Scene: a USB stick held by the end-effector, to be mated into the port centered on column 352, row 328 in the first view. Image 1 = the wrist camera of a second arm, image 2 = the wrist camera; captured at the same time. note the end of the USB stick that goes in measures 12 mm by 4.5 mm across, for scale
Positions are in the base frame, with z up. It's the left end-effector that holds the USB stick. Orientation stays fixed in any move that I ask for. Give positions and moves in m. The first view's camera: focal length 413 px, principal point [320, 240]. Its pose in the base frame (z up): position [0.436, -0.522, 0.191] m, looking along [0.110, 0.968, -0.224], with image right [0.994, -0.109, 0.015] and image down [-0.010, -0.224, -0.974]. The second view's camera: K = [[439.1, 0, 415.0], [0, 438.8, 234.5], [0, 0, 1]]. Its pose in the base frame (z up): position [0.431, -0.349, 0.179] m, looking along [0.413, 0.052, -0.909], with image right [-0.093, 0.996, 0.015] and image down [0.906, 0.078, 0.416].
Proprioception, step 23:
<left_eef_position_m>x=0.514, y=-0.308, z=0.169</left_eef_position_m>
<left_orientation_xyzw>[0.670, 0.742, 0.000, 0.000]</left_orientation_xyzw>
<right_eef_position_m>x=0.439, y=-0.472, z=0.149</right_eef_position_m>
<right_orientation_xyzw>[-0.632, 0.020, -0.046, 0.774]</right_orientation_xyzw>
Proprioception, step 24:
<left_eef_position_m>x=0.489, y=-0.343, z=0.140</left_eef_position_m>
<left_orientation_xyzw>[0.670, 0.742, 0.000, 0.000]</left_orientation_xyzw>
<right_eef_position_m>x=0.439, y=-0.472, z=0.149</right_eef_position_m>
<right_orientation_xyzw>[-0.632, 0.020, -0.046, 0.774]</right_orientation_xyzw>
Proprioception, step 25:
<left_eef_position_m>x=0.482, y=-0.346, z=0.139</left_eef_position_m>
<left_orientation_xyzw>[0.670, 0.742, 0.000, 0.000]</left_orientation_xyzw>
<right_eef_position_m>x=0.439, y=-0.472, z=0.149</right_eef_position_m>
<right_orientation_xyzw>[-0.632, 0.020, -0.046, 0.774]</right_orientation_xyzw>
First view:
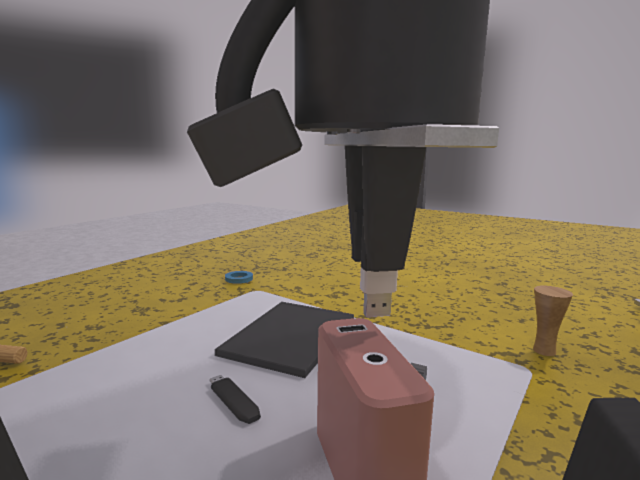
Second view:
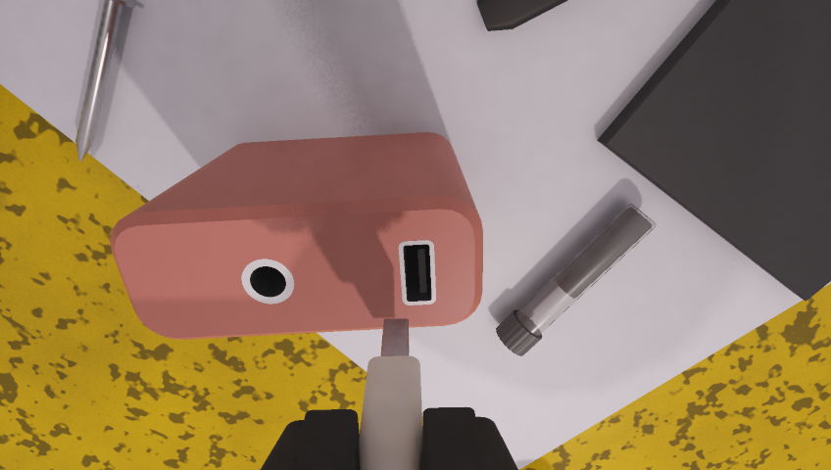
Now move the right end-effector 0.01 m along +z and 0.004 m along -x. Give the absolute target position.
x=0.435, y=-0.472, z=0.159
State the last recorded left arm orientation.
[0.670, 0.742, 0.000, 0.000]
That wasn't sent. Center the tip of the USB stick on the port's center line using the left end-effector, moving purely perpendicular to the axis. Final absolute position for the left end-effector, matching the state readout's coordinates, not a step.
x=0.471, y=-0.343, z=0.139
